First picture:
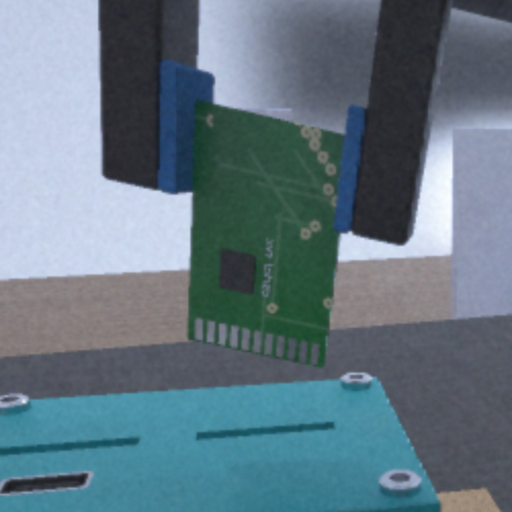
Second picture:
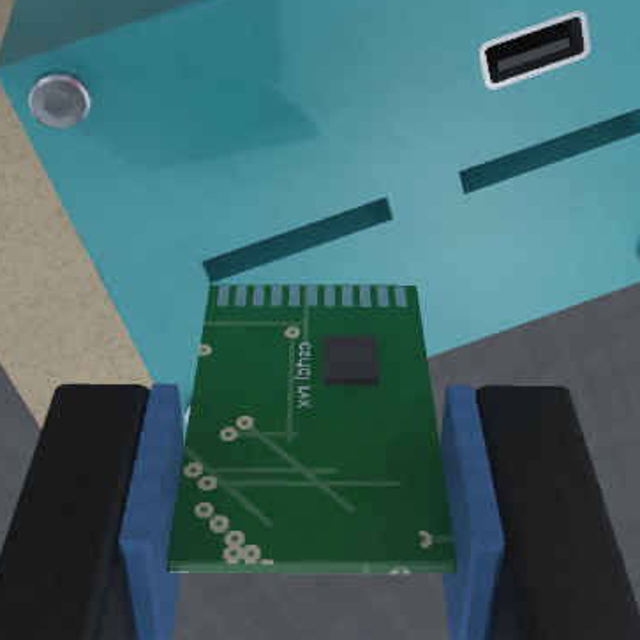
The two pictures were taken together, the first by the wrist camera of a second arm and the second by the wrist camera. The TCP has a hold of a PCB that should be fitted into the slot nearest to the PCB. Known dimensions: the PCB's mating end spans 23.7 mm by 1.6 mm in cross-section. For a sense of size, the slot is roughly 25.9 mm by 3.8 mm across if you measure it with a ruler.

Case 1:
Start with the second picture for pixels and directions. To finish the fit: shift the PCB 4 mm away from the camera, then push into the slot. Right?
No. Tilt the PCB's back end 11.3° right, pivoting on its tip. Turn it 16.0° counterclockwise, as seen from its back end. Then make that move, and guide it straight in.
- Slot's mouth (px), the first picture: [266, 430]
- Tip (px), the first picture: [256, 353]
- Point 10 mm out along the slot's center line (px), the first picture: [260, 379]
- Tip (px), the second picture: [313, 289]
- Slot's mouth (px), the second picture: [298, 240]
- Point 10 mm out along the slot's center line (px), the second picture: [312, 283]
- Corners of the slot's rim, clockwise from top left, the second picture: [200, 261], [387, 196], [393, 219], [210, 283]
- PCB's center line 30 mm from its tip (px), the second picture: [312, 505]
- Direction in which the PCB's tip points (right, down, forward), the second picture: [0.00, -0.52, 0.85]
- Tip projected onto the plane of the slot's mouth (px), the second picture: [290, 217]
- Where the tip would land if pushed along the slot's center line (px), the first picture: [267, 438]
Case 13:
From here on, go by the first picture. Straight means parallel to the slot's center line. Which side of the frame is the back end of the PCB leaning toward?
Right
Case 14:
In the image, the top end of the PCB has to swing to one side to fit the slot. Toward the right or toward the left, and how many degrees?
Toward the left, 11.3°
